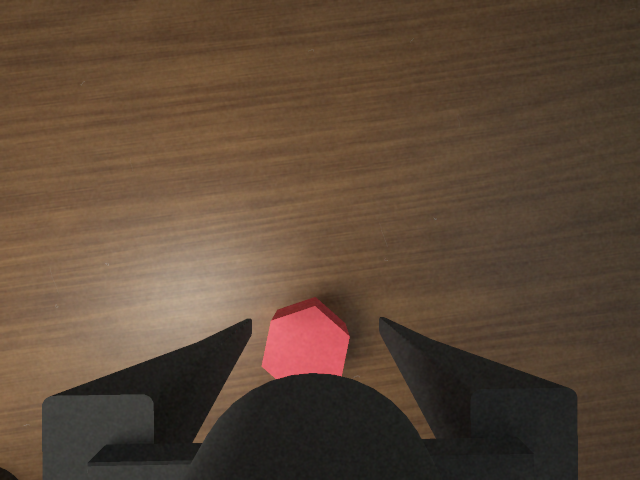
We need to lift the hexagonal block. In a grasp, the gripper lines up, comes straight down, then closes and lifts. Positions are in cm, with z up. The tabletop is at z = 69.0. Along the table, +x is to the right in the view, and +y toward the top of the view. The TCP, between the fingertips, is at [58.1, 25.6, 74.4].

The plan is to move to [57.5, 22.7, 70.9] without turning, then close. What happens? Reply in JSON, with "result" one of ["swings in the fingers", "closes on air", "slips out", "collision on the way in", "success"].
{"result": "success"}

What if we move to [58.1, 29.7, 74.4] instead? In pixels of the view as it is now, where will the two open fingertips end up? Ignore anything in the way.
[251, 265] and [379, 264]

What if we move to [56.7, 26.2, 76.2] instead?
[220, 328] and [363, 326]

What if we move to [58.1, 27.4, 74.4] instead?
[251, 299] and [379, 298]

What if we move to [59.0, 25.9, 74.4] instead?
[265, 322] and [392, 321]

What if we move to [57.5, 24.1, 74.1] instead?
[244, 346] and [369, 345]

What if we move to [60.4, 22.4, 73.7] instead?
[288, 367] and [409, 365]

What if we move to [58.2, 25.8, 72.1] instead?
[261, 312] and [372, 311]
